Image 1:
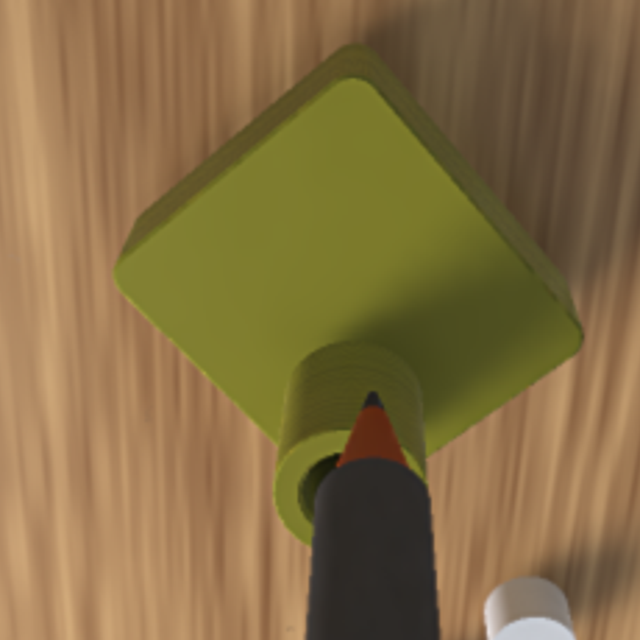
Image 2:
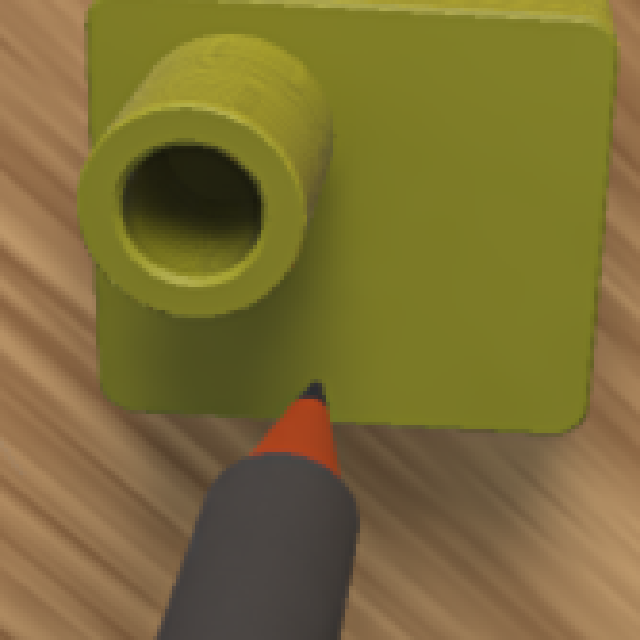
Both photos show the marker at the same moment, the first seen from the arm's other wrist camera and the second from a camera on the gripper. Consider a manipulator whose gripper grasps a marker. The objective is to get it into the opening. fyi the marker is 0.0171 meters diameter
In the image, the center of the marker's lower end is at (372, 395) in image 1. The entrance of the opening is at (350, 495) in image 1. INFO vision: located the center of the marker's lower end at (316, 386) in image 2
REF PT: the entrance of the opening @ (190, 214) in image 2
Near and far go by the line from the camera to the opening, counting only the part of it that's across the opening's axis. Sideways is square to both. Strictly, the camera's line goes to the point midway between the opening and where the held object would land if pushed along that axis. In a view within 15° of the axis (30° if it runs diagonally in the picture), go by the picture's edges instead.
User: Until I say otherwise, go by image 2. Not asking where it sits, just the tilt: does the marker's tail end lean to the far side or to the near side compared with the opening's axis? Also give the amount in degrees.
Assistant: 0.0°
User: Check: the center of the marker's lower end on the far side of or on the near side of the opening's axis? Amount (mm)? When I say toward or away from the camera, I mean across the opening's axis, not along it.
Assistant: 13.1 mm to the far side
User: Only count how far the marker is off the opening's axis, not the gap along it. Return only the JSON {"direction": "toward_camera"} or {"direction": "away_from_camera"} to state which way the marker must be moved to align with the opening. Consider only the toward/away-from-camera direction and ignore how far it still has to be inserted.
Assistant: {"direction": "toward_camera"}
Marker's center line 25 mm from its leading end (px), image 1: (372, 479)
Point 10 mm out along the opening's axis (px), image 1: (349, 528)
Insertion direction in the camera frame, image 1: [0.00, -0.43, 0.90]
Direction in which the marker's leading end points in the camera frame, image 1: [0.00, -0.44, 0.90]
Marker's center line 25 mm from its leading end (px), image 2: (289, 488)
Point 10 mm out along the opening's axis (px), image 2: (174, 244)
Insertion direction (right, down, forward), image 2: [0.00, -0.36, 0.93]
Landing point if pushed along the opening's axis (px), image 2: (322, 361)
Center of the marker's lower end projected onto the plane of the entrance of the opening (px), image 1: (372, 374)
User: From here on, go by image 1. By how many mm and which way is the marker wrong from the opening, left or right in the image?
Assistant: 3.6 mm right
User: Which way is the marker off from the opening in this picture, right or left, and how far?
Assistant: Right, 3.6 mm
